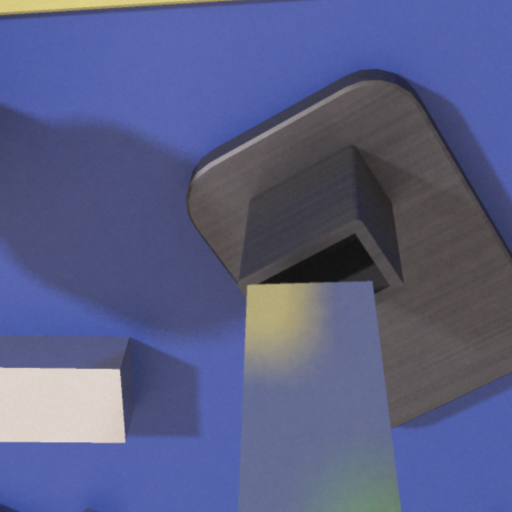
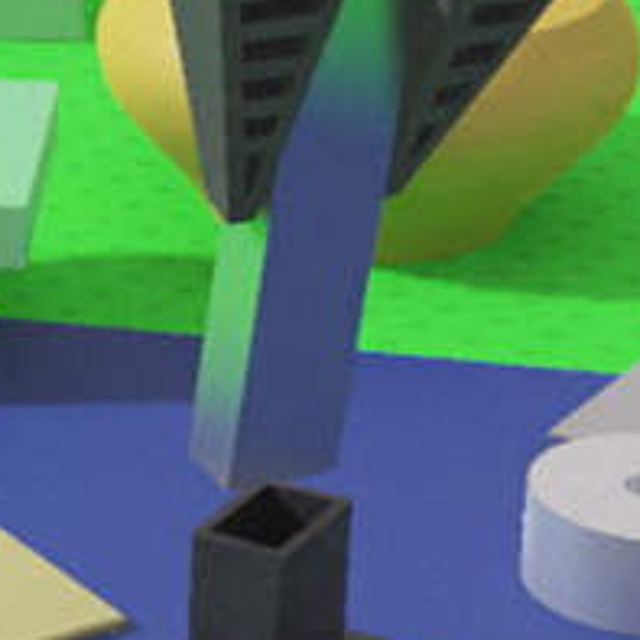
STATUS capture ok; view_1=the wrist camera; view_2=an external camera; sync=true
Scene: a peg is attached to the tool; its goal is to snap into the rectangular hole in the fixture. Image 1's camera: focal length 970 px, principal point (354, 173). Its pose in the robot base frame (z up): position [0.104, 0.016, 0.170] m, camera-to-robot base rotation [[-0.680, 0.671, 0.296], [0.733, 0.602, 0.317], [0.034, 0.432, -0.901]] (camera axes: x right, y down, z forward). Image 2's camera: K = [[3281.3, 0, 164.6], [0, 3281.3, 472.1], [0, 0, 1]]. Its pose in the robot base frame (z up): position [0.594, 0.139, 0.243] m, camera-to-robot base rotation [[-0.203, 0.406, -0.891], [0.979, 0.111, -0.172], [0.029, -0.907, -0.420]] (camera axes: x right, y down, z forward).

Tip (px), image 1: (310, 311)
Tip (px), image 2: (262, 462)
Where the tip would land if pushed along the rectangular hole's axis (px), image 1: (310, 281)
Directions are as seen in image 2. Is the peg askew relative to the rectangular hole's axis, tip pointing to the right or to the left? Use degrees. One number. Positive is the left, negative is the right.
6
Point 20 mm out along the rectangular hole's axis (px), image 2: (278, 390)
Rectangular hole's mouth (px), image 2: (272, 516)
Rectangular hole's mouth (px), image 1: (321, 286)
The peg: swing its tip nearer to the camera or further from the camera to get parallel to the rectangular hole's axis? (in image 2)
Nearer
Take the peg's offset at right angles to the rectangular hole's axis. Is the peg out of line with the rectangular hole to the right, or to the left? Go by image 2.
left
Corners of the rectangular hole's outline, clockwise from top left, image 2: (207, 531), (267, 483), (337, 501), (278, 549)
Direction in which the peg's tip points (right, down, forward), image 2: [-0.12, 0.86, 0.50]
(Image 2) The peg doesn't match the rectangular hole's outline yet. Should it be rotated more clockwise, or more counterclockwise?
It should be rotated more counterclockwise.
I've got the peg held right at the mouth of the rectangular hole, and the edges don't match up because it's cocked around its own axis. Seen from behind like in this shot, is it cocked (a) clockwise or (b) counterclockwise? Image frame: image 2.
a
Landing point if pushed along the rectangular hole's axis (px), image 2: (259, 515)
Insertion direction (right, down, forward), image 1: [-0.03, -0.43, 0.90]
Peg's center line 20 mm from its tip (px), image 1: (314, 408)
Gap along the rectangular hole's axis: 9 mm
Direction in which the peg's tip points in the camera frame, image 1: [-0.07, -0.54, 0.84]
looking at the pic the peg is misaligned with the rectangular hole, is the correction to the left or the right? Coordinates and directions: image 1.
to the right
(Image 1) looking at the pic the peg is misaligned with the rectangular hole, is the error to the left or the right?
to the left
